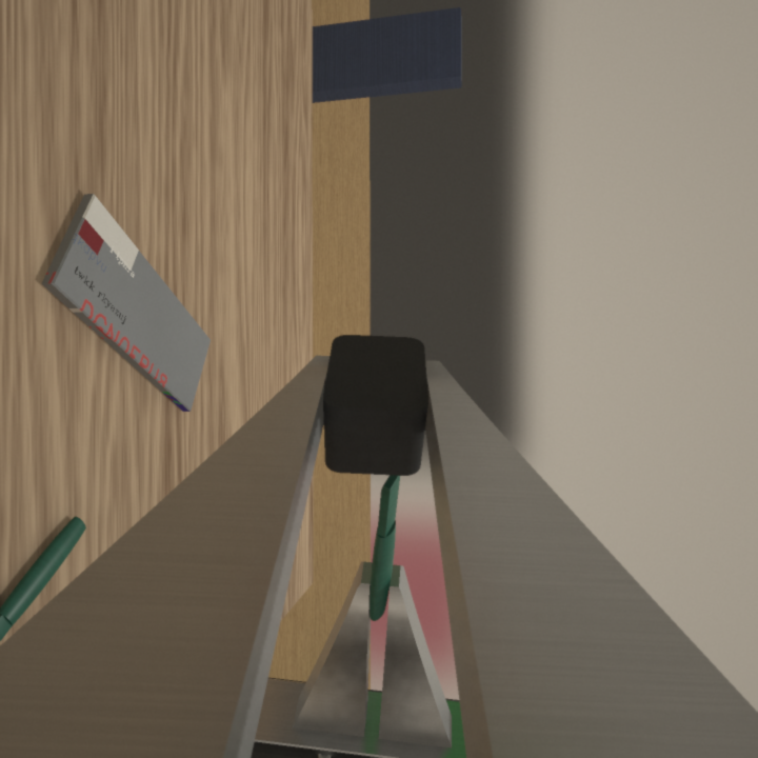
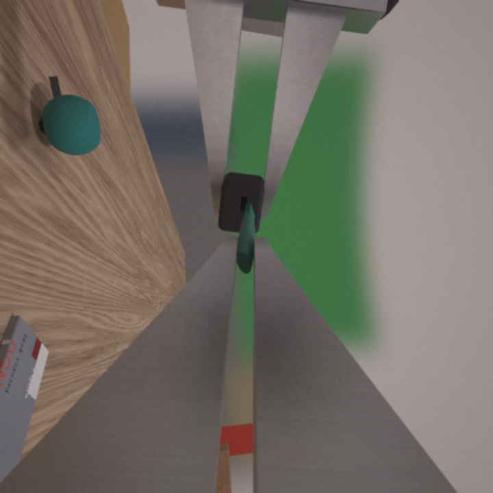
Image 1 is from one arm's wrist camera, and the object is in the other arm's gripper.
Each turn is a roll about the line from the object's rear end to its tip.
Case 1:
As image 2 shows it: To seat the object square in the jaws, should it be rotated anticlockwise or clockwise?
Clockwise

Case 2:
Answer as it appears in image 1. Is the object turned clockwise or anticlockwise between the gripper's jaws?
Clockwise
